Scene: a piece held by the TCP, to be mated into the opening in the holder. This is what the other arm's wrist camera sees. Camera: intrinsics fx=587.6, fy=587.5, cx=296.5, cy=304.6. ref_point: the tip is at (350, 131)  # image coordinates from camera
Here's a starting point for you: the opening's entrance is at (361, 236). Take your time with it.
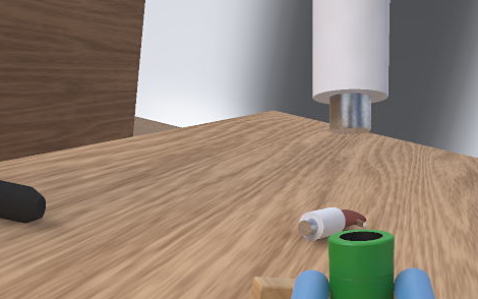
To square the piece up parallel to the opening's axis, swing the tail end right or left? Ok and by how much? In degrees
2° left

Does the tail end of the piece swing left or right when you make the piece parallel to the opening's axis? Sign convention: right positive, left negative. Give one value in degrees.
-2

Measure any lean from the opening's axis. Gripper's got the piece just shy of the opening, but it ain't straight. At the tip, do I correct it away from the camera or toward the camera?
Away

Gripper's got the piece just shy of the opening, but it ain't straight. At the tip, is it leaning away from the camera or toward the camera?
Toward
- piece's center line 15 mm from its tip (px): (350, 63)
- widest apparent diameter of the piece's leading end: 39 px
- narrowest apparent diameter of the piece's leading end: 6 px
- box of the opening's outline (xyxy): [339, 231, 382, 241]
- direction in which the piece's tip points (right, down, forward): [0.00, 0.99, 0.14]

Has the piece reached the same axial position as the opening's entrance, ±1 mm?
no
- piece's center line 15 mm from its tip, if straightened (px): (348, 61)
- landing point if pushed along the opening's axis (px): (352, 234)
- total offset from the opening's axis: 2.7 mm
